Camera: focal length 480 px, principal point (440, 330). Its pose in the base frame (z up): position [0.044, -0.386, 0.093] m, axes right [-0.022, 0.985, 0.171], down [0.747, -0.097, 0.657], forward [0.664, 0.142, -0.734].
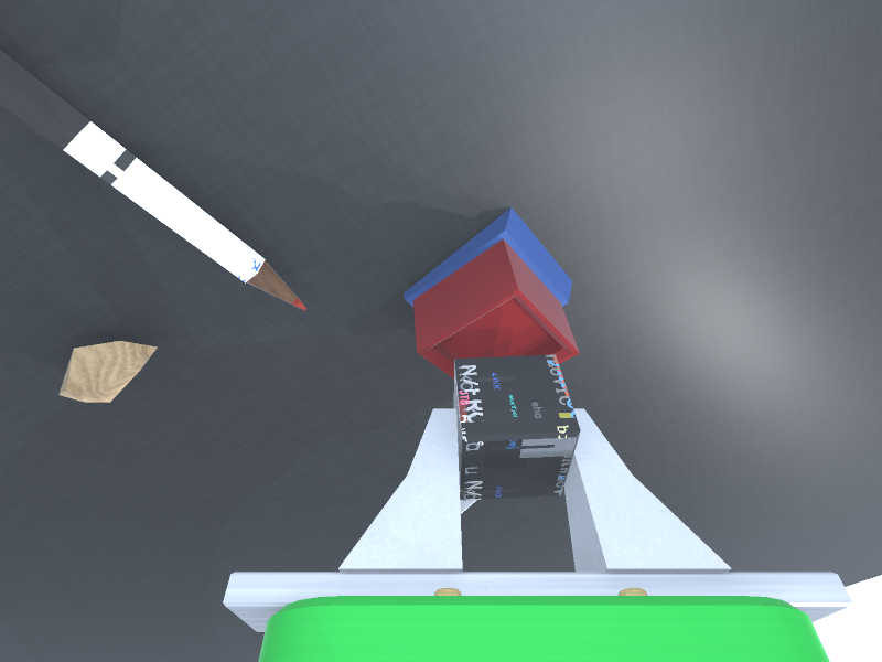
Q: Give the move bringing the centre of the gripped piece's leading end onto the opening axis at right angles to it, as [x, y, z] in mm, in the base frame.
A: [-6.5, 0.4, 0.5]
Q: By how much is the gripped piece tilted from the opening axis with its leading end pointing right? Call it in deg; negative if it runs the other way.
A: +1.0
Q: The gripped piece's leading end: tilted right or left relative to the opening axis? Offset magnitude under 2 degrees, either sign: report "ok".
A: ok
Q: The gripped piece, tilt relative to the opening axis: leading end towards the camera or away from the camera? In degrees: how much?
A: 5.1 degrees away
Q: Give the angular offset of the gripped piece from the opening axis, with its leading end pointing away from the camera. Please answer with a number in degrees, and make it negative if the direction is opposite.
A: +5.1
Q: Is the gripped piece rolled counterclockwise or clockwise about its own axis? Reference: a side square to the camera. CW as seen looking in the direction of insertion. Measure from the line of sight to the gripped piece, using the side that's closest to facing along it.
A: clockwise
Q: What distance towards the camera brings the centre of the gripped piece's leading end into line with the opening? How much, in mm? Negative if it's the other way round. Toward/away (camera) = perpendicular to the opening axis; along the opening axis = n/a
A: +6.2
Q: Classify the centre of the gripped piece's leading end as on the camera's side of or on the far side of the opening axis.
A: far side
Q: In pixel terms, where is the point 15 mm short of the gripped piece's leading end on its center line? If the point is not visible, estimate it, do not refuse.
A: (508, 430)
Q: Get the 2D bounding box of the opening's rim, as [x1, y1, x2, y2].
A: [432, 302, 565, 394]
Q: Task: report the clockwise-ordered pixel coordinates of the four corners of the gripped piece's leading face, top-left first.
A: (457, 358), (550, 354), (538, 414), (456, 418)
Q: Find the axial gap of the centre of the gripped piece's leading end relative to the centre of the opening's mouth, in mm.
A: 8.0
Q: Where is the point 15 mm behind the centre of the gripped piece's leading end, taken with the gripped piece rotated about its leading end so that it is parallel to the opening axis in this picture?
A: (510, 432)
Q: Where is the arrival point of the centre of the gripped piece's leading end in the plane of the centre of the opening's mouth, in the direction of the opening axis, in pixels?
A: (496, 367)
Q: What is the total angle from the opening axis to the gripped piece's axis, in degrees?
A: 5.2
